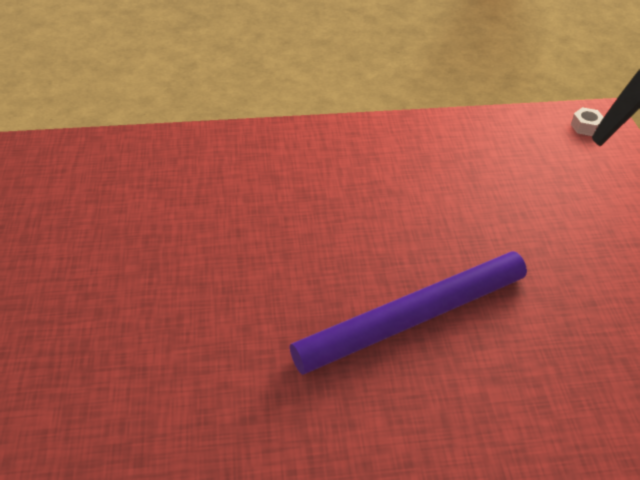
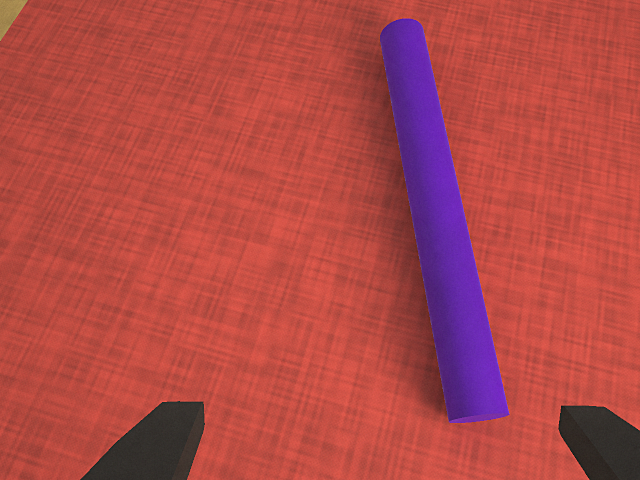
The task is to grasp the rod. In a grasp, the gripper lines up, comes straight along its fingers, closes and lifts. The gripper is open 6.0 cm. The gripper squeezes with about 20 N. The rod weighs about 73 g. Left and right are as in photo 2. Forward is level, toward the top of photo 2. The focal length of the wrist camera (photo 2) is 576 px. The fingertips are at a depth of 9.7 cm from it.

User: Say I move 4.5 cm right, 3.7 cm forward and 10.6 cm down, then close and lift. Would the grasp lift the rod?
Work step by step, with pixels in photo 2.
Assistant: Open fingertips: [390, 347] and [556, 349]
Their height above the table: 3.6 cm
Way in: clear.
Between the pads: nothing. They close 1.4 cm short of it.
Answer: No

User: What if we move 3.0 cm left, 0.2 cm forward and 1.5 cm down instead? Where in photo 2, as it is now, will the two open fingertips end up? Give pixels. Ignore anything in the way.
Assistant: [65, 412] and [373, 415]

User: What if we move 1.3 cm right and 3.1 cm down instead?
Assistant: [288, 433] and [563, 436]
